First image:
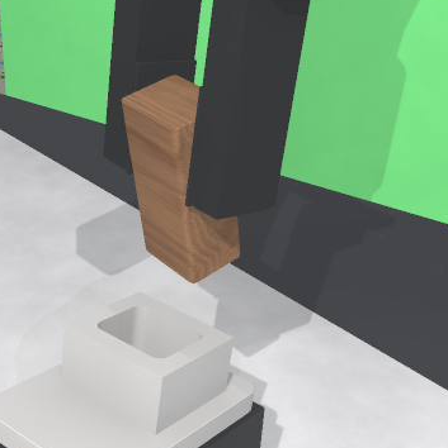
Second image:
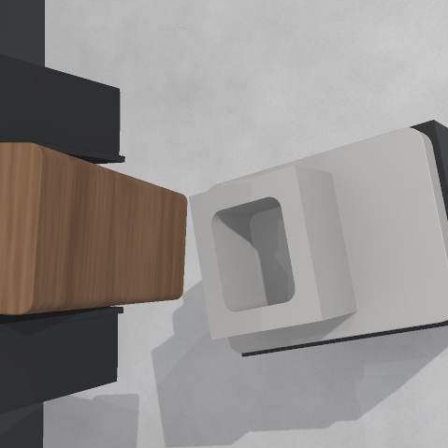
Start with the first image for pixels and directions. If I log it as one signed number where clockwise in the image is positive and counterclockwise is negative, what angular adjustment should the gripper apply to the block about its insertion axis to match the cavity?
-12°
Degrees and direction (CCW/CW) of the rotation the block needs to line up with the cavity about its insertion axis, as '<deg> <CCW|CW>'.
12 CCW
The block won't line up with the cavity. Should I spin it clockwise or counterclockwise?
Spin it 12° counterclockwise.
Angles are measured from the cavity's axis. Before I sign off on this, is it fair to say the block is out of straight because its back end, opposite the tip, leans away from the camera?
No
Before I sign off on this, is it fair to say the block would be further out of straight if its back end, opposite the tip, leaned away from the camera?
No
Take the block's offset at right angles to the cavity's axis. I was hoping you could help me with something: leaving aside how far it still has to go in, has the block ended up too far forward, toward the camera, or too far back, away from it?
back
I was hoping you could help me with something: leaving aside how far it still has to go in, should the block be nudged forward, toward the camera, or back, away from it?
forward
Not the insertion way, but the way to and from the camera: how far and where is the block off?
5.4 mm too far from the camera
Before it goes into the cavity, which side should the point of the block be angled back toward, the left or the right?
It should be angled back toward the left.
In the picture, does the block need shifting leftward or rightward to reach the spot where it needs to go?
It needs shifting leftward.
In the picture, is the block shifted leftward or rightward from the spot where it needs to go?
It's shifted rightward.
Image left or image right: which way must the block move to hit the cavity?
Image left
